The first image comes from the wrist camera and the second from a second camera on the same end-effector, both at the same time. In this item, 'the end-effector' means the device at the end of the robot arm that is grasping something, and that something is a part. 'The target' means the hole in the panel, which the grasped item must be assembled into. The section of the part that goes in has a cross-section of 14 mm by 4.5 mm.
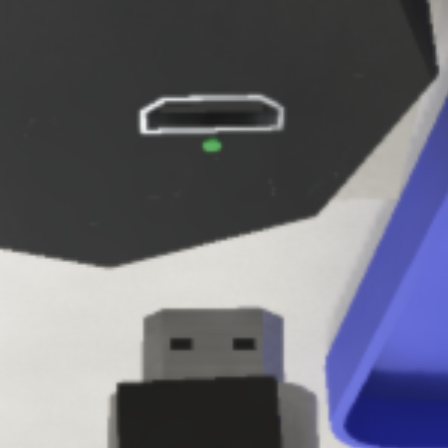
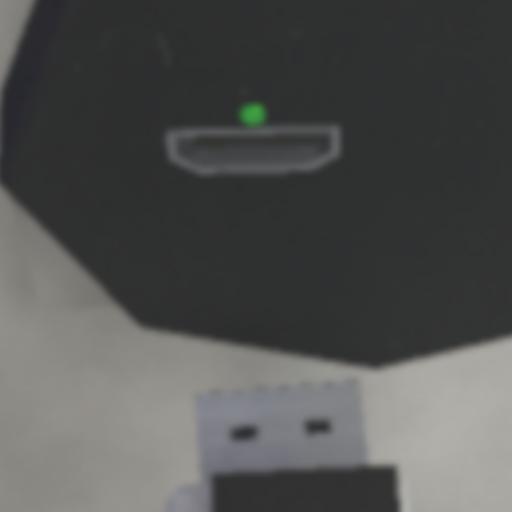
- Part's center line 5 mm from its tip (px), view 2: [282, 450]
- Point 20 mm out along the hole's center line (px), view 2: [261, 337]
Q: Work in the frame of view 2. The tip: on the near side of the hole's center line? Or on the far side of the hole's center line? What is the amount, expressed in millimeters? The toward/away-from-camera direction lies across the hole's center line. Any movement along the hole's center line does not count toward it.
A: 0.6 mm to the far side
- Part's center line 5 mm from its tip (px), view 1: [213, 361]
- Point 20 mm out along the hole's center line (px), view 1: [221, 271]
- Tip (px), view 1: [213, 317]
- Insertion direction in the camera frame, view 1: [-0.06, -0.91, 0.41]
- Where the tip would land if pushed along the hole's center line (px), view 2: [267, 154]
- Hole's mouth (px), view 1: [212, 113]
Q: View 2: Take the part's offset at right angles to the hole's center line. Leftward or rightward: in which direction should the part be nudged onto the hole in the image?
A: Leftward
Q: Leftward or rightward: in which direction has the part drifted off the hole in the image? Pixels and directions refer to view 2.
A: Rightward
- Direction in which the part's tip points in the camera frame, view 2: [-0.11, -0.91, 0.40]
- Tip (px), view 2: [277, 398]
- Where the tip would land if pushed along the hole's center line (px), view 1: [201, 110]
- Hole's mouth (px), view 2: [254, 150]
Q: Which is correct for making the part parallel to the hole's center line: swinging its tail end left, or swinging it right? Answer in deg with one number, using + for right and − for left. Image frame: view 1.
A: 3
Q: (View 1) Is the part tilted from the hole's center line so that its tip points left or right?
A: Right
